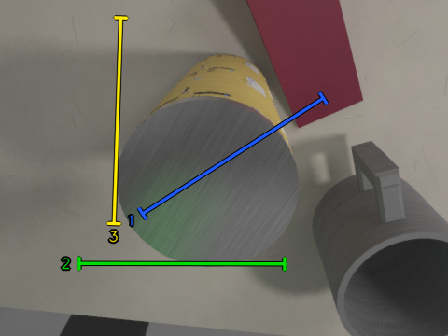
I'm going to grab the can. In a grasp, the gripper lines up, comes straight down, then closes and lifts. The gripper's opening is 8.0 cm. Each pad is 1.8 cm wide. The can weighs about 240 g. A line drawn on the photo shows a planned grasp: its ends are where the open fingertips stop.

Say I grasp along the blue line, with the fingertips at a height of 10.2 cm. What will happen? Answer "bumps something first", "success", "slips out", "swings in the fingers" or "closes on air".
success
